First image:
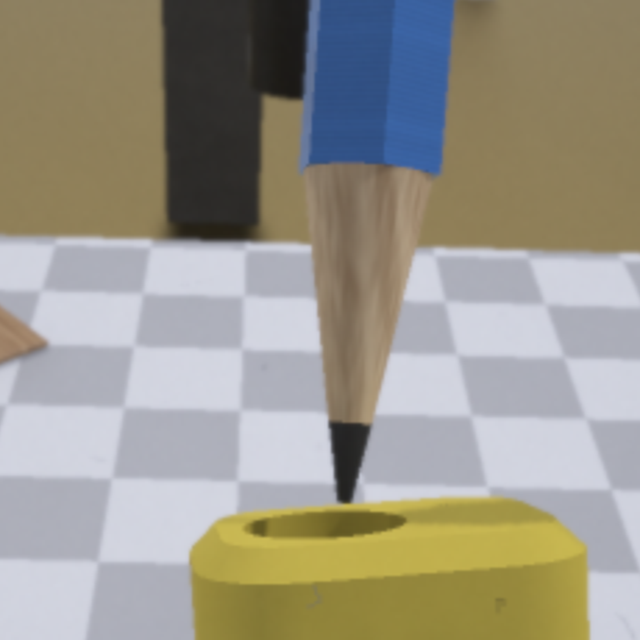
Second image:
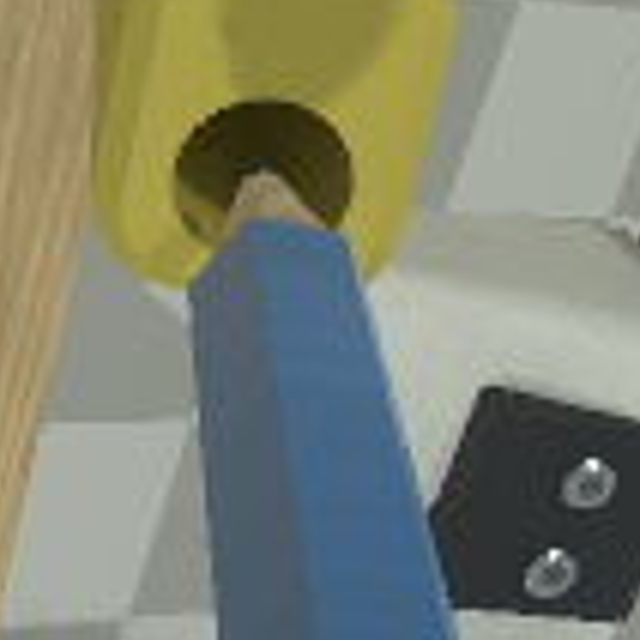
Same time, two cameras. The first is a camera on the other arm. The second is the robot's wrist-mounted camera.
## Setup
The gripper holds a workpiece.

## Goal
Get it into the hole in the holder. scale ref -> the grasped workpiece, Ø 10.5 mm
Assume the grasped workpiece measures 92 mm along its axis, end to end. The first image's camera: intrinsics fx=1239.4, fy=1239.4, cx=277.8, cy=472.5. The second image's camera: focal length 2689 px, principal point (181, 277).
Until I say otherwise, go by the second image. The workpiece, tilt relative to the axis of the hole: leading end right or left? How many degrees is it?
Left, 1 degree
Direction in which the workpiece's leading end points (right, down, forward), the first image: [-0.07, 0.99, 0.09]
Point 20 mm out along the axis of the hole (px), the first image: (309, 237)

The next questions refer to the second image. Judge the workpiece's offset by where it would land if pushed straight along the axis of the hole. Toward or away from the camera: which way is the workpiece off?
Toward the camera

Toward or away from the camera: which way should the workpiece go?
Away from the camera
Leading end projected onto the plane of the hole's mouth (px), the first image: (345, 520)

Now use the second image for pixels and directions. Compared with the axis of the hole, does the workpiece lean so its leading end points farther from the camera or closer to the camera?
Farther

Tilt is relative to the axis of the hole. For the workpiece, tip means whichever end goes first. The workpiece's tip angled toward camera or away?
away
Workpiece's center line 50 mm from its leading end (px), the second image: (319, 518)
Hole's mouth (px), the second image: (263, 182)
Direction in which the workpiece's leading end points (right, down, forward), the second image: [-0.03, -0.36, 0.93]
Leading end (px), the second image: (257, 167)
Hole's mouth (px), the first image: (324, 523)
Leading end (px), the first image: (344, 502)
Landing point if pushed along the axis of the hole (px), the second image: (256, 158)
